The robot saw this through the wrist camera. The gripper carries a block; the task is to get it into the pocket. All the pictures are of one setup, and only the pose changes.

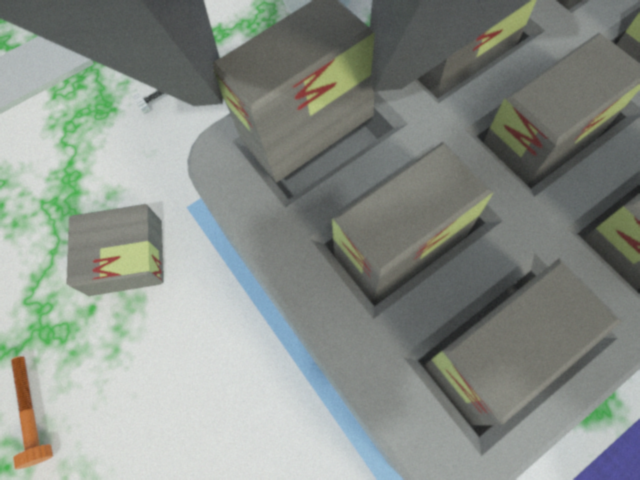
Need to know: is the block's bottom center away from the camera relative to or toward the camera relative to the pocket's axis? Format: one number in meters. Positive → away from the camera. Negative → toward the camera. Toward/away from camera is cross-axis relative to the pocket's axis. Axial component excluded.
0.0005

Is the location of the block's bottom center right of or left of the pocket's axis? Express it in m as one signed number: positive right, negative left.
-0.0026
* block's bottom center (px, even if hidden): (307, 130)

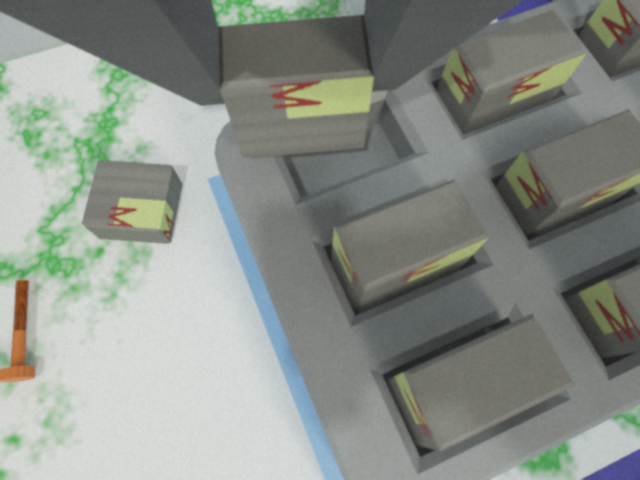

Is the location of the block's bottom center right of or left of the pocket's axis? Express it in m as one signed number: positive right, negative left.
-0.0097
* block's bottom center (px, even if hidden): (301, 128)

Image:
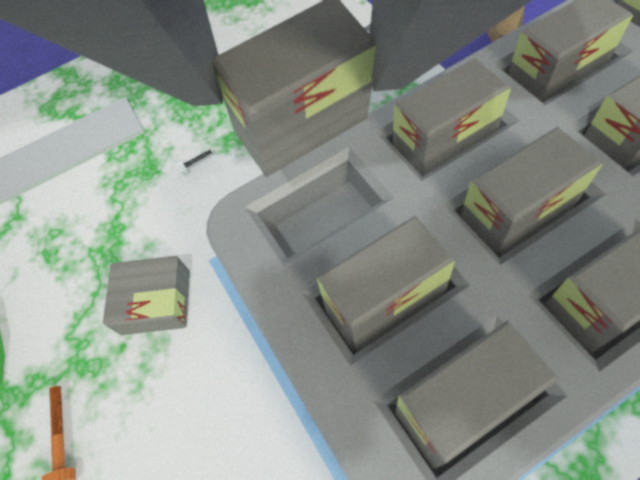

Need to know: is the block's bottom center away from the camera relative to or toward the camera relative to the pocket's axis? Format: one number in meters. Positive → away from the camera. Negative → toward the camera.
0.0048

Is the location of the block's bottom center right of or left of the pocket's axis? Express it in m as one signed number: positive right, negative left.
-0.0003
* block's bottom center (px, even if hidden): (301, 127)

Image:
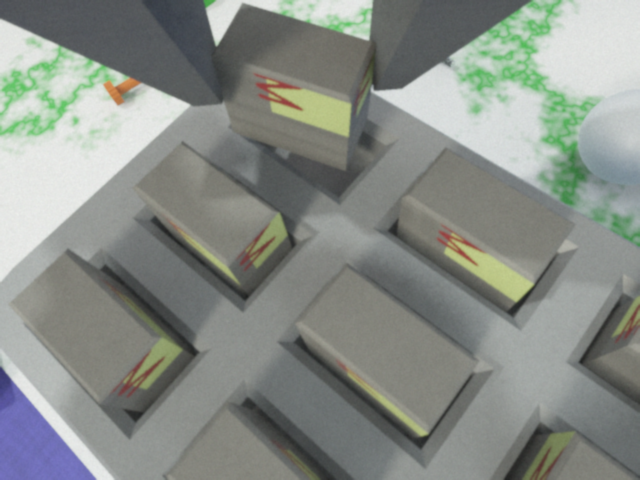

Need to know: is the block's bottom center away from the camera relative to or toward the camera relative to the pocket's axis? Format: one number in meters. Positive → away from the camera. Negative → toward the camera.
0.0006

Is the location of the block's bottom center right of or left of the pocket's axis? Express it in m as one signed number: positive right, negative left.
-0.0021
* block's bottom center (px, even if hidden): (300, 128)
